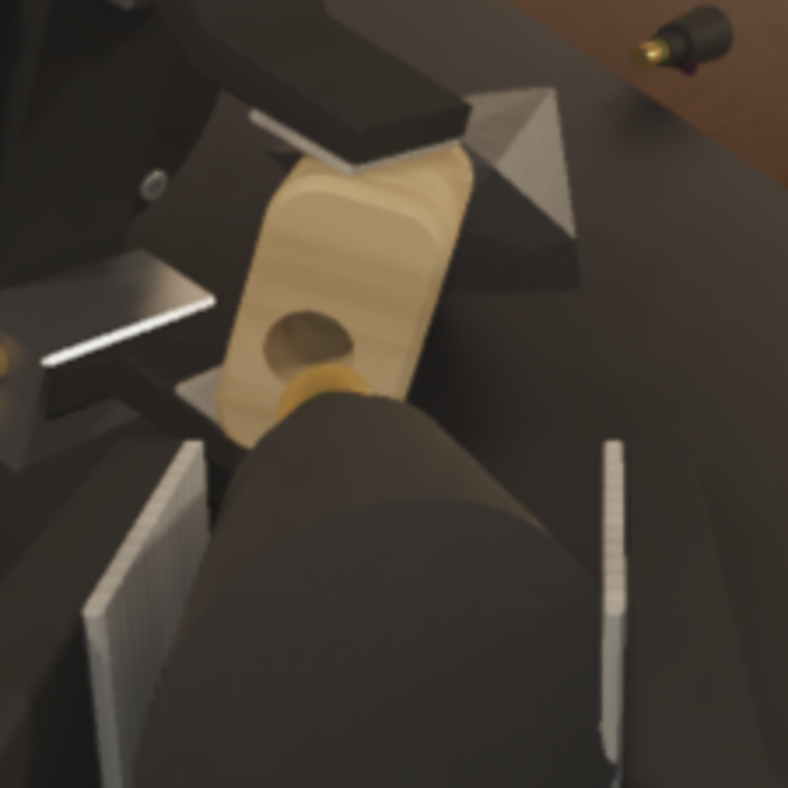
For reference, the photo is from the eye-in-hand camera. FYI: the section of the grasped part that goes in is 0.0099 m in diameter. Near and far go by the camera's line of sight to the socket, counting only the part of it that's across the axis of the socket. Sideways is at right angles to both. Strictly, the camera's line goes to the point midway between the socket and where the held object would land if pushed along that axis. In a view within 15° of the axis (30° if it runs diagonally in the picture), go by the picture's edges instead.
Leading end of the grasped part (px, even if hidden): (325, 410)
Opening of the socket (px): (309, 351)
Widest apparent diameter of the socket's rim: 92 px
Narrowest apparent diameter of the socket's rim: 80 px
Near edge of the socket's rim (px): (325, 314)
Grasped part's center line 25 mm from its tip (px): (343, 496)
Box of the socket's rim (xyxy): [263, 310, 354, 391]
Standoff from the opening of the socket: 1.0 cm
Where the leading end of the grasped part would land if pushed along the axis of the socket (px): (345, 362)
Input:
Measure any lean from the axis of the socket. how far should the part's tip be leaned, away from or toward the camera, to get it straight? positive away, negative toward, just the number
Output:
-21.7°
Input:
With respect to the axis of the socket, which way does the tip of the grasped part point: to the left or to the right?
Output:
Left
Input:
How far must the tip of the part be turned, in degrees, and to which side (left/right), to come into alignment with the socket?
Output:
9.1 degrees, right
